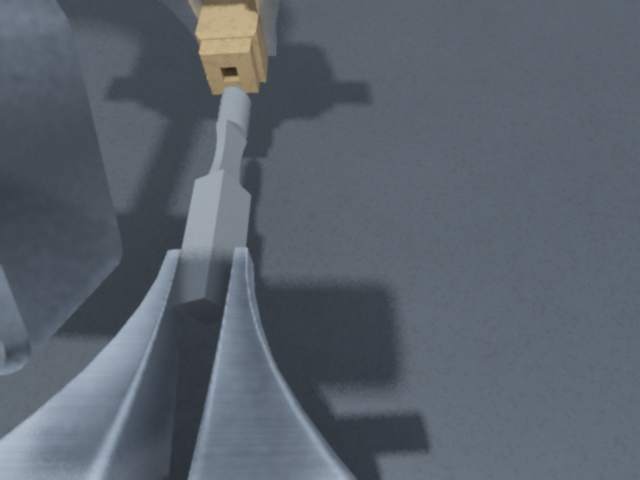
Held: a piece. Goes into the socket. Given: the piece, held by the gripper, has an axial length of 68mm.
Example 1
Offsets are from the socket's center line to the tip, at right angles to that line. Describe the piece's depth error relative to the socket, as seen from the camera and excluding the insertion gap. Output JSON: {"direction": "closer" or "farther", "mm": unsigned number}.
{"direction": "farther", "mm": 2.3}
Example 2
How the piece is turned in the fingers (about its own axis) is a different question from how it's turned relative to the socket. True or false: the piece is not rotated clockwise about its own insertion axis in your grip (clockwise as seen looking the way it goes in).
True
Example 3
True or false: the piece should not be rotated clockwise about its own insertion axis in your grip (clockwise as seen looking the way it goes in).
False
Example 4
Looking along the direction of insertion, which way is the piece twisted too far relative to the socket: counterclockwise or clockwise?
counterclockwise
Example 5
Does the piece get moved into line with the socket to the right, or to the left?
left
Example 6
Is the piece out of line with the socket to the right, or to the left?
right
